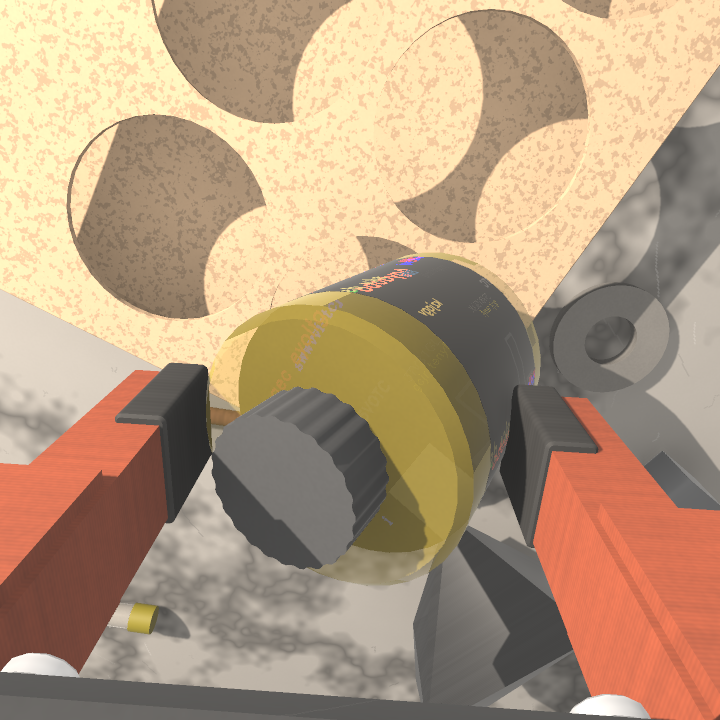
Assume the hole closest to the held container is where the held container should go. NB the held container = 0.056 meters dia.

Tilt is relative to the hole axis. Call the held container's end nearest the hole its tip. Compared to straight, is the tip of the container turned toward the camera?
No
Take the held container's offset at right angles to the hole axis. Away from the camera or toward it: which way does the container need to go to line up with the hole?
toward
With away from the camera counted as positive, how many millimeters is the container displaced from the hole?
3.5 mm
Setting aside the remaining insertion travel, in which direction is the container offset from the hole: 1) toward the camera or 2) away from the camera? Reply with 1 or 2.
2
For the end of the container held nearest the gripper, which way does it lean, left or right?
left
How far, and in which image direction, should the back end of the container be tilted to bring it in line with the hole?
26° to the right
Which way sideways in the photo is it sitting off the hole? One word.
right
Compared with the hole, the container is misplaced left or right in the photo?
Right
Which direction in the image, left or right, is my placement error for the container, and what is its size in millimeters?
Right, 20.3 mm
